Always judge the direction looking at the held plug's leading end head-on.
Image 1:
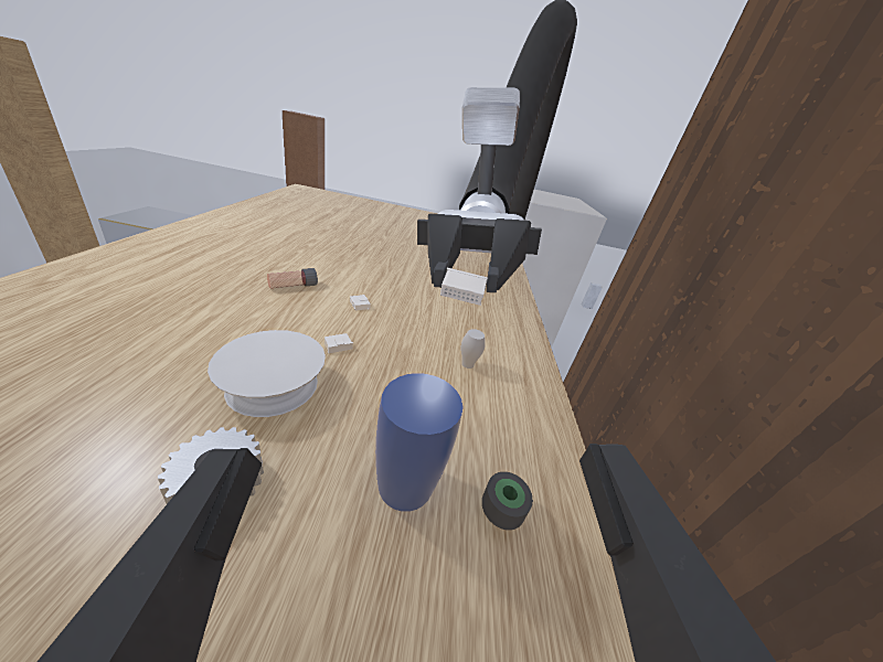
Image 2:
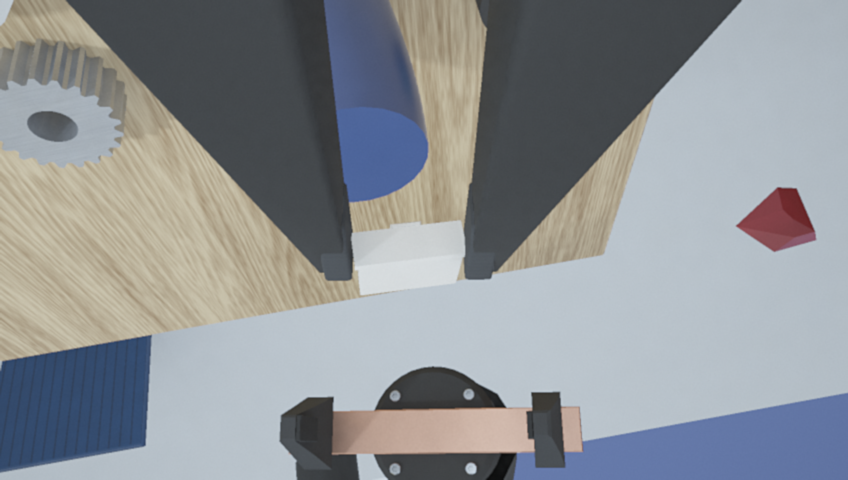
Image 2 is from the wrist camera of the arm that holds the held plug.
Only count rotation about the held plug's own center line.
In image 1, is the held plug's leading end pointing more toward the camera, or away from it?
toward
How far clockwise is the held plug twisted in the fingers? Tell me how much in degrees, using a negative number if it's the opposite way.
8.1
